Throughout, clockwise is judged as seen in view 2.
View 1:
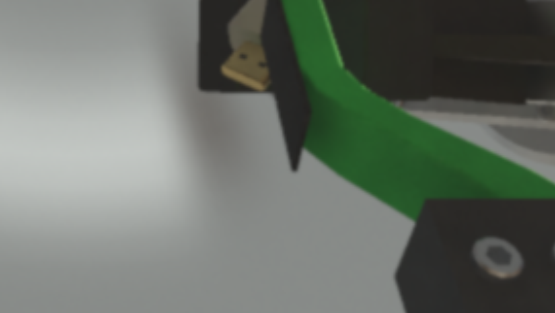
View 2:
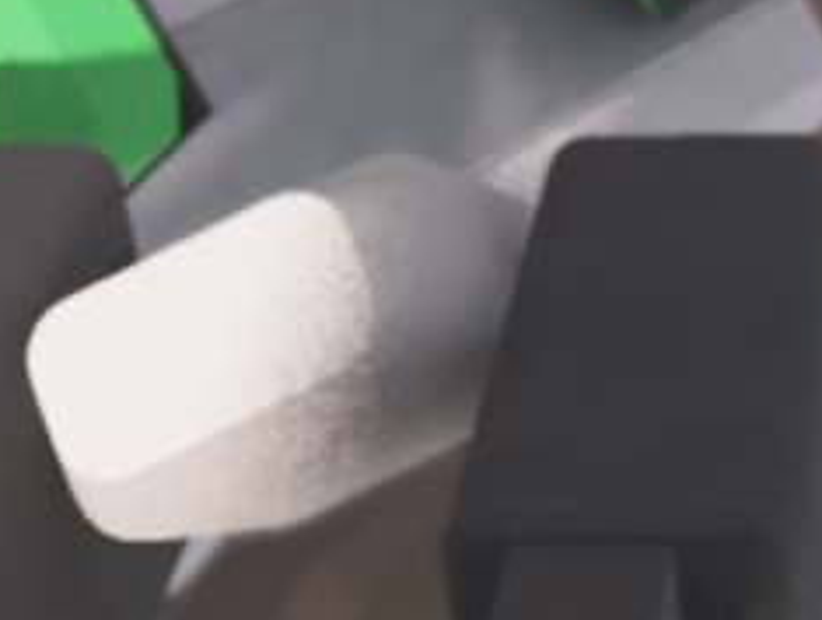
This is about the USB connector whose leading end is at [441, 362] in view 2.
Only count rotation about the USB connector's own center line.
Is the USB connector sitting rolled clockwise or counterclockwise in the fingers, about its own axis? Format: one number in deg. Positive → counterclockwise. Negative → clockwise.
25.3
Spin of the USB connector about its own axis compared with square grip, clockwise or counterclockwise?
counterclockwise
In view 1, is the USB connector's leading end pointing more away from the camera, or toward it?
toward
